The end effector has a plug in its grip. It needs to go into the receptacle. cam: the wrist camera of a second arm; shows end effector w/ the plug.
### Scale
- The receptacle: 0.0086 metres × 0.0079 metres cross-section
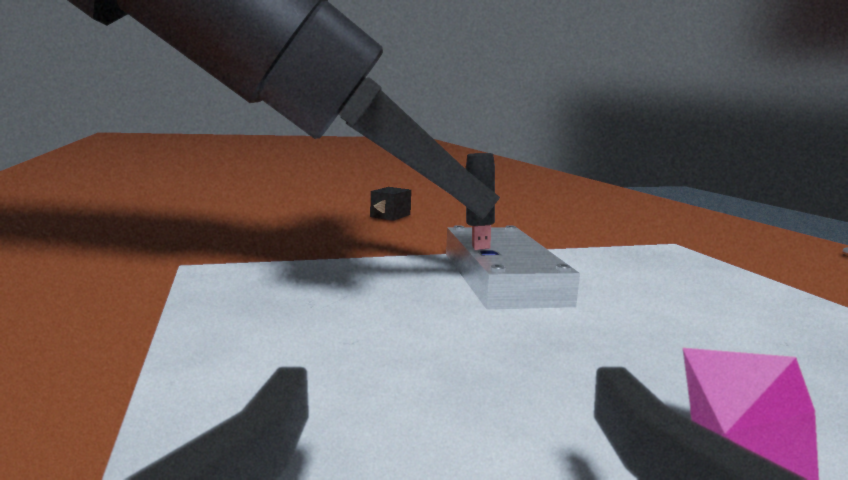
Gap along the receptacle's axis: 2 mm
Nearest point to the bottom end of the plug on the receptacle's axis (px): (489, 248)
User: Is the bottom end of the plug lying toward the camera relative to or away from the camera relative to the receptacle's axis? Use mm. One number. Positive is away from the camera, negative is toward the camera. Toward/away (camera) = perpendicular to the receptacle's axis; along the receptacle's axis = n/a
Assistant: +1
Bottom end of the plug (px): (480, 247)
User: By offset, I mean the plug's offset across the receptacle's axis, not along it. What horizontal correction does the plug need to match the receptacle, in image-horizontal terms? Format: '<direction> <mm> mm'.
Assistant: right 4 mm
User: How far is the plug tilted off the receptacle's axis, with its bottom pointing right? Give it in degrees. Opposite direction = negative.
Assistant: +4
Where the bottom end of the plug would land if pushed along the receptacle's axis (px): (480, 251)
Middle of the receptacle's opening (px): (488, 252)
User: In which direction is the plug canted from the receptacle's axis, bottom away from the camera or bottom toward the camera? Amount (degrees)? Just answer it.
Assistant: 2° away
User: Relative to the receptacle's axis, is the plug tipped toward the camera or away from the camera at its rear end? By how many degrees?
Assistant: 2° toward
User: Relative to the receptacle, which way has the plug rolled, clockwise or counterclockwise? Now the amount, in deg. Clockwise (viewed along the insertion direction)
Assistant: Unclear from this view: somewhere between 14° clockwise and 15° counterclockwise. A closer look or another angle would help.
